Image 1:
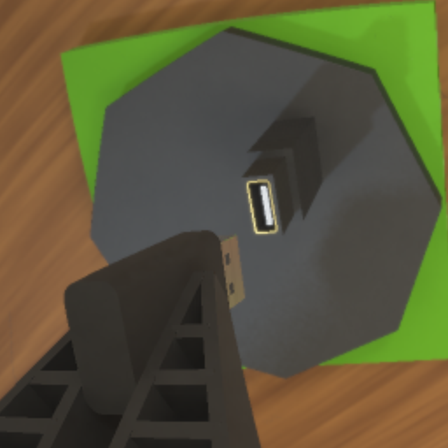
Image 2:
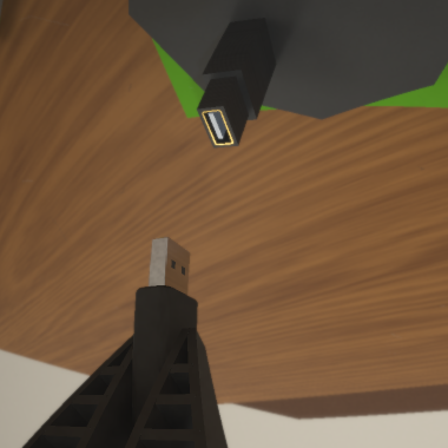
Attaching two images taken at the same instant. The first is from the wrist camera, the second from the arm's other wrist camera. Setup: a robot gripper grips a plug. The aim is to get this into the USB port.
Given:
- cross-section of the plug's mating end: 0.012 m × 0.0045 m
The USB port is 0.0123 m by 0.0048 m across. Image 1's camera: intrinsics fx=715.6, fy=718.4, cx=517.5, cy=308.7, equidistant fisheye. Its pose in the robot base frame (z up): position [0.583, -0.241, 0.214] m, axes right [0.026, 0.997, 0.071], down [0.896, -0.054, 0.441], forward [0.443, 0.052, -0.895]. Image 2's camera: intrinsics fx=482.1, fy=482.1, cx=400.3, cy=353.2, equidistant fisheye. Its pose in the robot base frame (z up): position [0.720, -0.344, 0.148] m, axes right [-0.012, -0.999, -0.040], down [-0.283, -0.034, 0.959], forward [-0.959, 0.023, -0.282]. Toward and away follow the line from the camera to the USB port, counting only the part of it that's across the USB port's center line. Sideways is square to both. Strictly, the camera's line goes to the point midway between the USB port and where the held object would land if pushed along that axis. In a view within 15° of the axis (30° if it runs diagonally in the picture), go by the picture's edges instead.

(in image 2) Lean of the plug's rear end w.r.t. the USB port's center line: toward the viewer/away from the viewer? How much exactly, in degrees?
Away, 10°
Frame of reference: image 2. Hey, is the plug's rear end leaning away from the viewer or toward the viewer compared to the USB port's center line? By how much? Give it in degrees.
Away, 10°
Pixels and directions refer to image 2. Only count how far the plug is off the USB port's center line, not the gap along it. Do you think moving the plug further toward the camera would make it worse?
No
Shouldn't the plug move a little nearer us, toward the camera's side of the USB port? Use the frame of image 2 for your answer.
Yes
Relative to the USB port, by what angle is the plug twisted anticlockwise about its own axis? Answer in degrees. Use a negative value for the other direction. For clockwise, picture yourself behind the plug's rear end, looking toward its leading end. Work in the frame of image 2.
1
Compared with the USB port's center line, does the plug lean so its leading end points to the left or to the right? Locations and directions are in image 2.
Left
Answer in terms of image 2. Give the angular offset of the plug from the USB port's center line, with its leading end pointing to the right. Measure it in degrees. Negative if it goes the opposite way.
-11
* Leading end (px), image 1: x=230, y=267
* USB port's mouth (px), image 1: x=262, y=207
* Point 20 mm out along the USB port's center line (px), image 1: x=238, y=244
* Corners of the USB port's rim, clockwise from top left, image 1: x=247, y=183, x=267, y=181, x=276, y=230, x=256, y=232
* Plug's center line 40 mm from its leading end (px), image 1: x=121, y=336
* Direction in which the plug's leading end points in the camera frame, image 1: [0.01, -0.28, 0.96]
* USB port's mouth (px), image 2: x=218, y=128
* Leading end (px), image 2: x=172, y=245
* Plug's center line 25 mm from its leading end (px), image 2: x=166, y=351
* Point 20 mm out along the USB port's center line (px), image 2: x=197, y=183
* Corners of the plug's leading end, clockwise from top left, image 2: x=151, y=238, x=168, y=236, x=190, y=252, x=175, y=254
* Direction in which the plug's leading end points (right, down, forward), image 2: [-0.04, -0.99, 0.11]
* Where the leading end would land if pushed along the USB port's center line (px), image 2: x=209, y=136
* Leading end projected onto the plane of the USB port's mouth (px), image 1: x=274, y=194
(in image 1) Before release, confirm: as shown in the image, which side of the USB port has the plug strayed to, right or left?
Right
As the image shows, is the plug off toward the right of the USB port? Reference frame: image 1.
Yes
